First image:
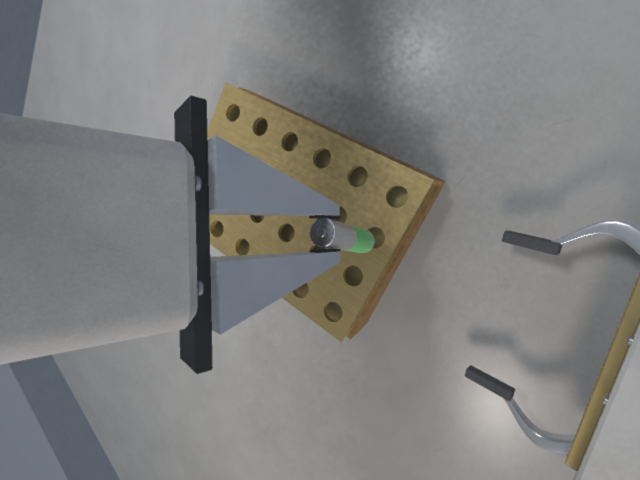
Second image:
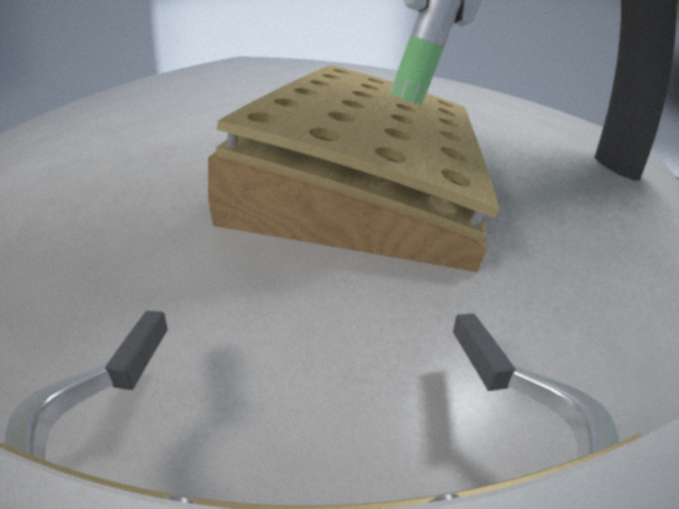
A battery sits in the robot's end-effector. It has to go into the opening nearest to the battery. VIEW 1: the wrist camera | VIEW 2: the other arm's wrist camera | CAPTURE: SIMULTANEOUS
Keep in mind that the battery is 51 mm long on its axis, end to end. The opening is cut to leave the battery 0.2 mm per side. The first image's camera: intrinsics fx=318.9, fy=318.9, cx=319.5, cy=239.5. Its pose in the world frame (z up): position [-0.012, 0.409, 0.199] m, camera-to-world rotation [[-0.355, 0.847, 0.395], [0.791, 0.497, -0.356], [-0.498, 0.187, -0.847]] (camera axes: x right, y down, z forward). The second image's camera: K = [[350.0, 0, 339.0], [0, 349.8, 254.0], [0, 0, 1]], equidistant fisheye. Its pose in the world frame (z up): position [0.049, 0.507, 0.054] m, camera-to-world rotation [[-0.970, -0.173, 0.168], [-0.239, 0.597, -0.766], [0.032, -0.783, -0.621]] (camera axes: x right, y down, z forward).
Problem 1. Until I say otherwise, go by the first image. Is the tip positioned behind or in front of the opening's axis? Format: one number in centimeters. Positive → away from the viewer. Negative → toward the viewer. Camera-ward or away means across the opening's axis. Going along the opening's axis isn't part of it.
-0.06
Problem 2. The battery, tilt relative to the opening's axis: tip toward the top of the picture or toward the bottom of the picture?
Down
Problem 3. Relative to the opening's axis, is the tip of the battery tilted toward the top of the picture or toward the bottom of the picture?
Down
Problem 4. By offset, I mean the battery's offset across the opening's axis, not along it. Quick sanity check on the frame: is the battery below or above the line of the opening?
Below
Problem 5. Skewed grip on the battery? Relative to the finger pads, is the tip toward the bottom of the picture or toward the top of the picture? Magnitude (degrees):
Down, 7°
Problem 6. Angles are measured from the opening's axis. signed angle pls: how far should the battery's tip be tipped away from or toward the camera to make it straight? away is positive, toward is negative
+5°
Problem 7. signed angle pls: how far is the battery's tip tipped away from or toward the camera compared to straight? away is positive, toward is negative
-5°
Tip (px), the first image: x=363, y=241
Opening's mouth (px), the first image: x=374, y=237
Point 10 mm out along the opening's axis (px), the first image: x=370, y=237
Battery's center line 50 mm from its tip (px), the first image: x=321, y=232
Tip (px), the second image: x=405, y=99
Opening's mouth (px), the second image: x=391, y=154
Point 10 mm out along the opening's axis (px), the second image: x=397, y=134
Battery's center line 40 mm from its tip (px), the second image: x=438, y=11
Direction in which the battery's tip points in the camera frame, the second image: [-0.29, 0.80, 0.53]
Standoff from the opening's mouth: 2.66 cm
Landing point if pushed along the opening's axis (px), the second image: x=388, y=154
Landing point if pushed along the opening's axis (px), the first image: x=375, y=240
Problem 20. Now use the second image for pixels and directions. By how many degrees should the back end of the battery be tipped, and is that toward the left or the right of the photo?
3°, toward the left.
